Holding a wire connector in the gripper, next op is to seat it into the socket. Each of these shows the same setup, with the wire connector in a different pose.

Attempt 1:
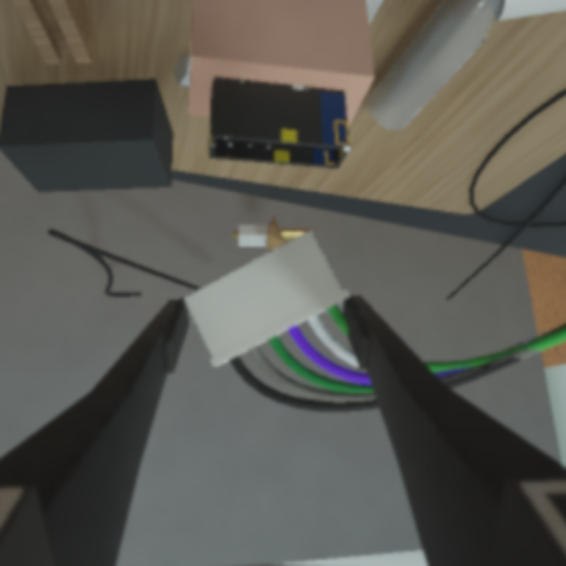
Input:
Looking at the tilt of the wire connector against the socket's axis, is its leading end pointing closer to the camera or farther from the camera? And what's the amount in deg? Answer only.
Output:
closer, 12 deg

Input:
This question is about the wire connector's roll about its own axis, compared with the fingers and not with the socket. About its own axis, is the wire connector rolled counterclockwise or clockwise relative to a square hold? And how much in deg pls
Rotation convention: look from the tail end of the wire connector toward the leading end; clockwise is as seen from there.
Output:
counterclockwise, 6 deg
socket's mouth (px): [278, 153]

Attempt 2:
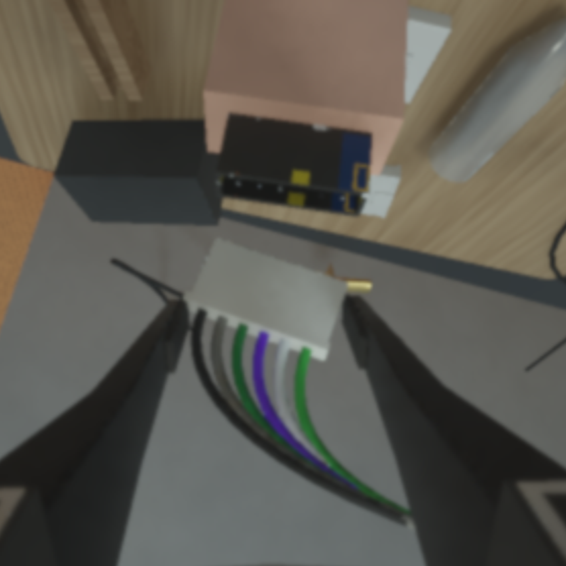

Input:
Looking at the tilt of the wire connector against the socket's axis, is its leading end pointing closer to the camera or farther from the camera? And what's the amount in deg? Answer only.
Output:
0 deg

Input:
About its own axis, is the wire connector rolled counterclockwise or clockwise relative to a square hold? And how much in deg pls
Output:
clockwise, 1 deg
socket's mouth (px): [290, 195]

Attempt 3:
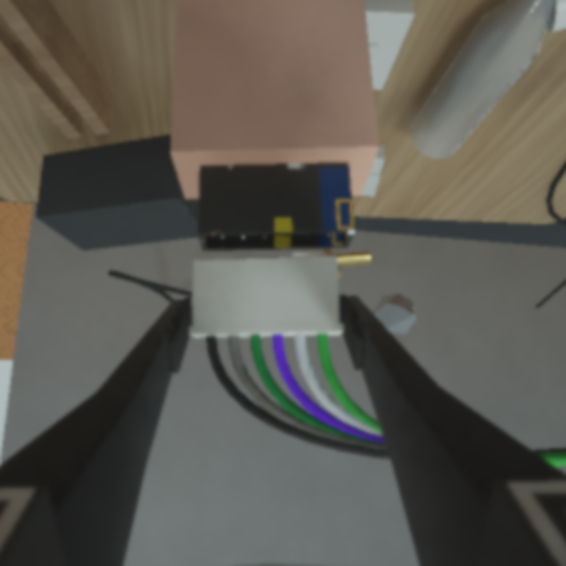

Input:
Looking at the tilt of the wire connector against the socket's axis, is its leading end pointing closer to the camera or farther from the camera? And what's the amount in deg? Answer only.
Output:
closer, 8 deg

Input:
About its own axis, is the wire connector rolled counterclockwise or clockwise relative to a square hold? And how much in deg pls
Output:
counterclockwise, 3 deg
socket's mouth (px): [275, 241]

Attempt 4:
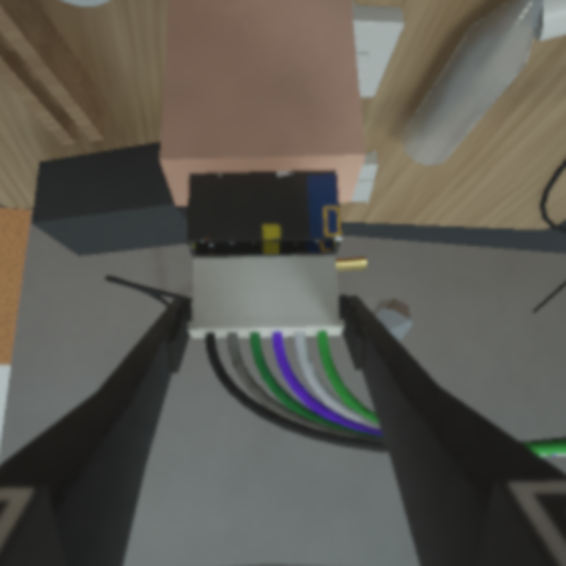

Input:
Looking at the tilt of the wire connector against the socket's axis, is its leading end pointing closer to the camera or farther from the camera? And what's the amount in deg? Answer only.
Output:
0 deg

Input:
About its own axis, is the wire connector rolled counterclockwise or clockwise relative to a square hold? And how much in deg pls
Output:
0 deg
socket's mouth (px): [264, 248]

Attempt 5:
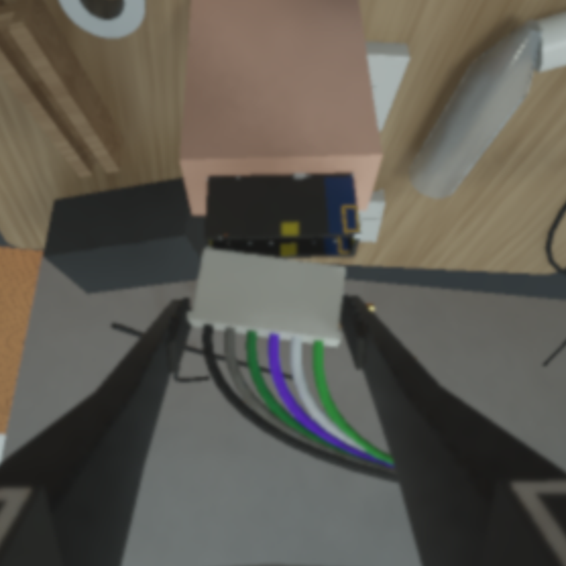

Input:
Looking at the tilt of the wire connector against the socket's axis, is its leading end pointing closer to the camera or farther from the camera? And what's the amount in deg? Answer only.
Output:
closer, 10 deg

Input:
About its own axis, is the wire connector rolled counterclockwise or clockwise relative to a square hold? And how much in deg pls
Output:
counterclockwise, 1 deg
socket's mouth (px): [282, 247]

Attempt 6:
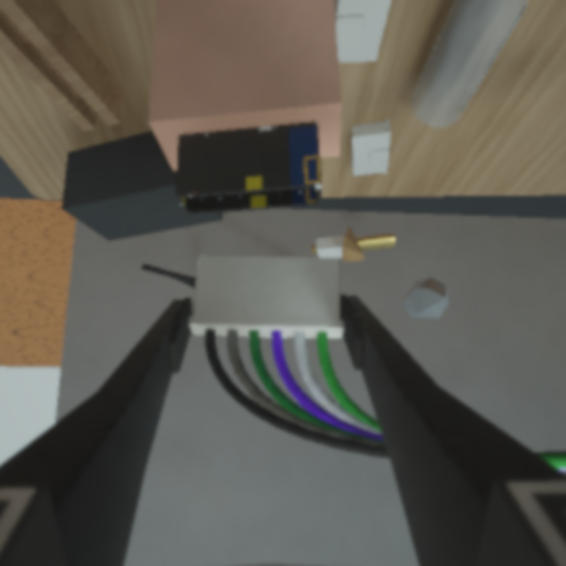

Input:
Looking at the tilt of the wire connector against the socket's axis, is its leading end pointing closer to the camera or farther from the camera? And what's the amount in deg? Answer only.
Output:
farther, 4 deg

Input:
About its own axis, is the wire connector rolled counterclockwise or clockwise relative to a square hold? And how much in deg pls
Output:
counterclockwise, 3 deg
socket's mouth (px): [250, 200]

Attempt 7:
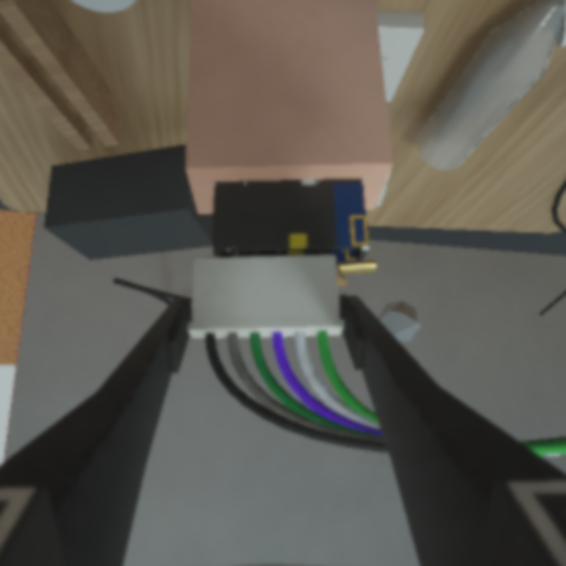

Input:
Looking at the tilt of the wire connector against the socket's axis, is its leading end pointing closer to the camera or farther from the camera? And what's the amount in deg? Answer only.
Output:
0 deg

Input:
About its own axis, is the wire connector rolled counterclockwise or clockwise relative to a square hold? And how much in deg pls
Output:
0 deg
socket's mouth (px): [289, 256]
